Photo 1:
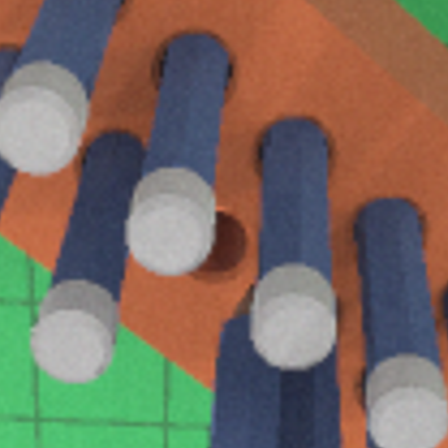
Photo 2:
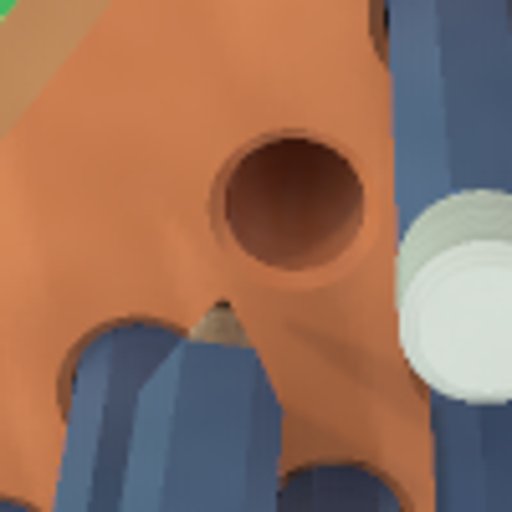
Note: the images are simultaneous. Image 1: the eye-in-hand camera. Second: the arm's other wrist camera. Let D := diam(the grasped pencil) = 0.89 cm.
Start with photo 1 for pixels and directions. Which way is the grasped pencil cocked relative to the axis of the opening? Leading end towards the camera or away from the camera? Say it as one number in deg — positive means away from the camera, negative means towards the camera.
-1
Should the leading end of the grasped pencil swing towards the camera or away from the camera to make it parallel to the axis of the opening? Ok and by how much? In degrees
away, 1 degree
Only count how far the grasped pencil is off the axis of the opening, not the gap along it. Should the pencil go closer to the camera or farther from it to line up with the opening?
Closer
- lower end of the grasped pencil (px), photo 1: (252, 287)
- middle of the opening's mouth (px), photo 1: (213, 245)
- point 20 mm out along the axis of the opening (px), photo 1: (206, 311)
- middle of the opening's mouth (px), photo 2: (294, 210)
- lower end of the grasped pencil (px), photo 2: (222, 305)
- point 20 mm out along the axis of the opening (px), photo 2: (290, 327)
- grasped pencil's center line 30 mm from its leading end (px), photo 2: (199, 501)
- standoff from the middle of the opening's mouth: 2.9 mm
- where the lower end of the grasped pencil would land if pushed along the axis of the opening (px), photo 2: (224, 288)
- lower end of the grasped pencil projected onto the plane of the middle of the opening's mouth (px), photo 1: (252, 278)
